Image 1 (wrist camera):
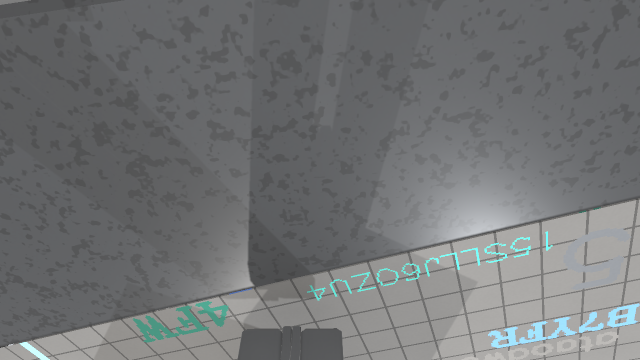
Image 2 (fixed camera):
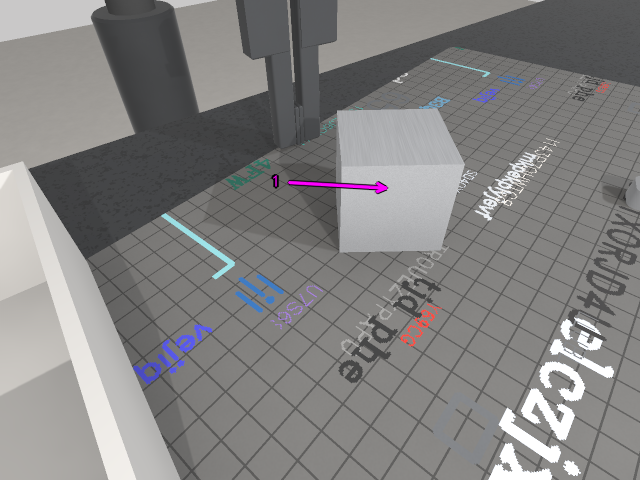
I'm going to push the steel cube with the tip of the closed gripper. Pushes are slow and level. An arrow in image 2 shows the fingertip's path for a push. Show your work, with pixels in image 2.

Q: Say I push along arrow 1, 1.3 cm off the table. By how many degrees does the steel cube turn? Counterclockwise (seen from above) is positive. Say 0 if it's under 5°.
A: Center of mass: (388, 180)
Path: (289, 182) to (385, 188)
Looking along the push, its line passes 0.9 cm left of the center of mass.
Pushing on the left turns it clockwise.
Answer: -49
